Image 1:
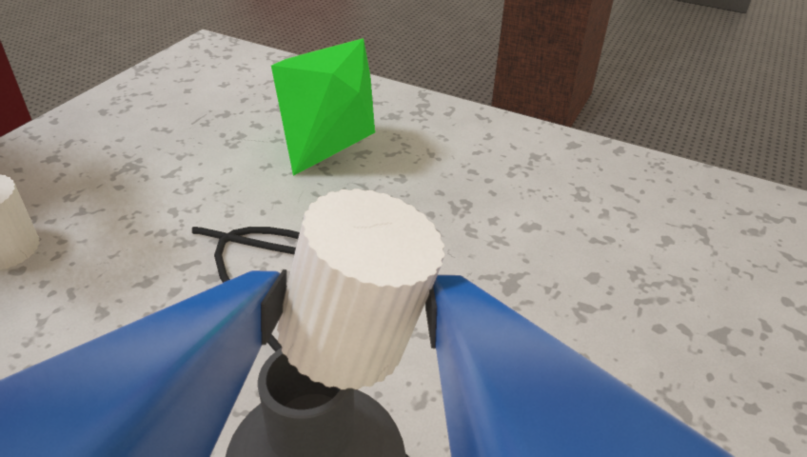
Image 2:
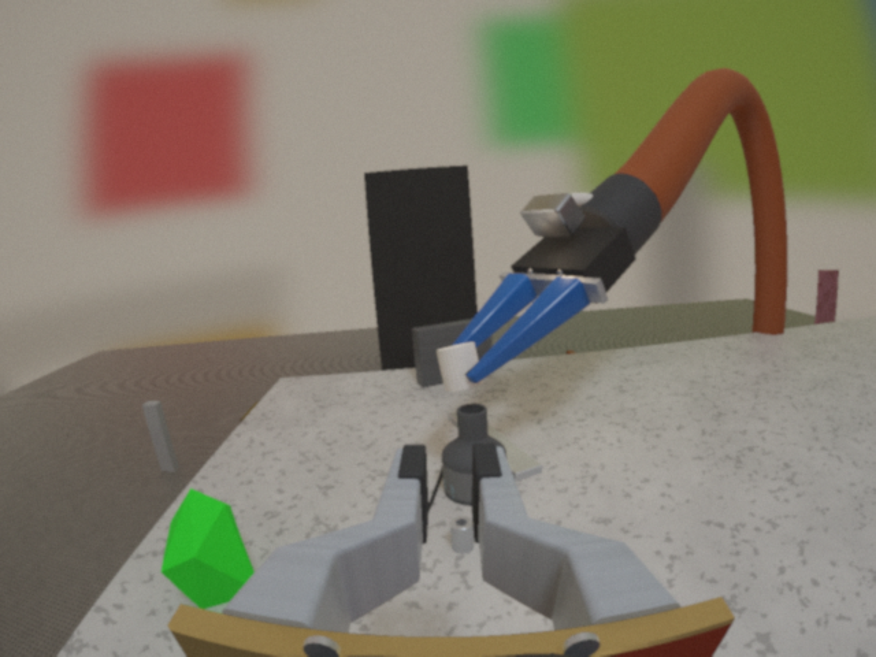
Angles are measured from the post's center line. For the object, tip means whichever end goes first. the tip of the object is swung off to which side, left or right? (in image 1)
left
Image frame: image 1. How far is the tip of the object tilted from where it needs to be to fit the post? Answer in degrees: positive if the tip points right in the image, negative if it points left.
-15°
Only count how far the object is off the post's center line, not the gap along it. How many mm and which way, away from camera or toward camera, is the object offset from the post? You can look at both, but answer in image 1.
1.6 mm toward the camera.
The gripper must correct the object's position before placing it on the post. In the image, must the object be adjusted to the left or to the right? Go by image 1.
To the left
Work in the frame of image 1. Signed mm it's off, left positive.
-8.5 mm
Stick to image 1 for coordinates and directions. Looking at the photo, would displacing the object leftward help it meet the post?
Yes
